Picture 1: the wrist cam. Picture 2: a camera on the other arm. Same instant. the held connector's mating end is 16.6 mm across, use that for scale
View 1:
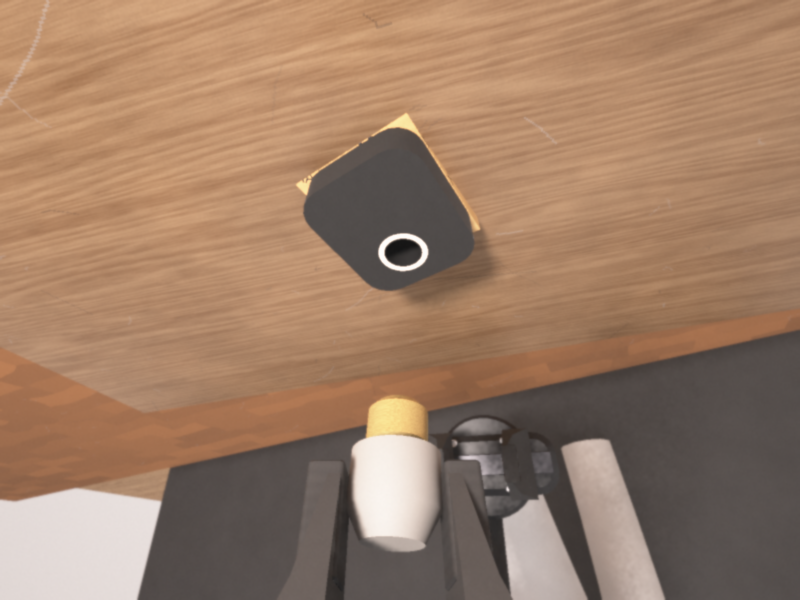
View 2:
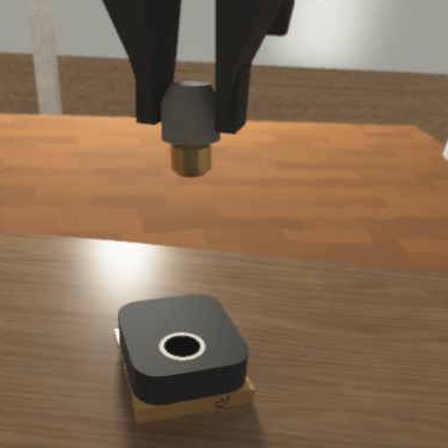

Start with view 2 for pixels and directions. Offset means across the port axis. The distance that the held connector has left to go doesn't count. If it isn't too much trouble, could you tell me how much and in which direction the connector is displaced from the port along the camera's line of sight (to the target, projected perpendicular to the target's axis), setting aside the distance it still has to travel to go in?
12.2 mm away from the camera
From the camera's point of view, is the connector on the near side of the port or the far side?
The far side.
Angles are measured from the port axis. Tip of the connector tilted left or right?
Right
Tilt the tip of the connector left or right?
Left
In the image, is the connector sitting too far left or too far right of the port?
Right
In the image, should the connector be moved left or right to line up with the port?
Left
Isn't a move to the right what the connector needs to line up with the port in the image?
No
